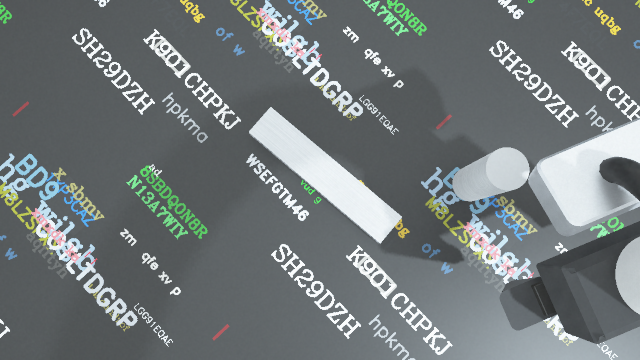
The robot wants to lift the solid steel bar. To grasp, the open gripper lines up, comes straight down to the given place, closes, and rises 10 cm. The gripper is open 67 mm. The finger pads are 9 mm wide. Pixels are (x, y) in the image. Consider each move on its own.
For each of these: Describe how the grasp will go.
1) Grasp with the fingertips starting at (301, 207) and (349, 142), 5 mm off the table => It's held firmly, and lifts cleanly.
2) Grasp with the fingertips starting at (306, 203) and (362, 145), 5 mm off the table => It's held firmly, and lifts cleanly.
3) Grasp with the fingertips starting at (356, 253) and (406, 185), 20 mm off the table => The fingers miss it, and close on air.
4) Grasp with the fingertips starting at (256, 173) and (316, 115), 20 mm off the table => The fingers miss it, and close on air.
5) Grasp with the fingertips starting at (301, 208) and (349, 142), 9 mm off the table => It's held firmly, and lifts cleanly.
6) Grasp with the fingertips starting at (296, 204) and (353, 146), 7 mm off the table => It's held firmly, and lifts cleanly.
